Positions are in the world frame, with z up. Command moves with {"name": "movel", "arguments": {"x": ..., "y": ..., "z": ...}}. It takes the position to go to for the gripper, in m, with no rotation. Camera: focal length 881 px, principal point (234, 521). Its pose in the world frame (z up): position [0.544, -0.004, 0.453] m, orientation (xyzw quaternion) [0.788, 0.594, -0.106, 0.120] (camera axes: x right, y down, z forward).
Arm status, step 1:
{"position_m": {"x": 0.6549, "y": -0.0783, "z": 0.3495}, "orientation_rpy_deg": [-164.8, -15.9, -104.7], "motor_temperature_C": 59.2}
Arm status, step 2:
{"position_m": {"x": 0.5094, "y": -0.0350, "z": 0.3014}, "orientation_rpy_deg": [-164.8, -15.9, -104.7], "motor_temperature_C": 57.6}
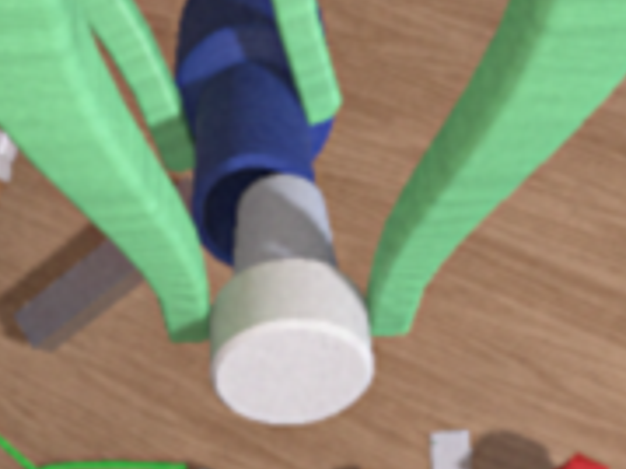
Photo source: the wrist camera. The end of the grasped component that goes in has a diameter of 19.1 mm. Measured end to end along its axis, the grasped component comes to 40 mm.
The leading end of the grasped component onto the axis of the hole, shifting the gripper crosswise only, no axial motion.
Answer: {"name": "movel", "arguments": {"x": 0.5096, "y": -0.0406, "z": 0.3012}}

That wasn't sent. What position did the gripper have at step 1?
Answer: {"x": 0.6549, "y": -0.0783, "z": 0.3495}

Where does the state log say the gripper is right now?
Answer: {"x": 0.5094, "y": -0.0350, "z": 0.3014}
